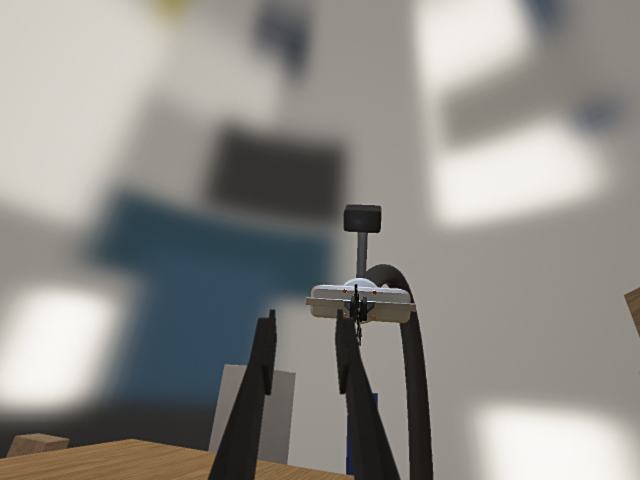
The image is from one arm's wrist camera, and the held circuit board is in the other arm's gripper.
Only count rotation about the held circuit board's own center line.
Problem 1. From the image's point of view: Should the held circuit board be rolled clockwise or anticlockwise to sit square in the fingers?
Clockwise
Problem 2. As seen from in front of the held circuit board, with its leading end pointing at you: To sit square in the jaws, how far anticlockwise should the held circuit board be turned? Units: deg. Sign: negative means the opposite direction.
-6
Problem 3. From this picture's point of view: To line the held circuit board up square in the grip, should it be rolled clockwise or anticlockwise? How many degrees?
Clockwise, 6°
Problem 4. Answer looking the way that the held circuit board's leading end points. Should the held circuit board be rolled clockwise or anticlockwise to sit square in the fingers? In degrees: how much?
Anticlockwise, 6°
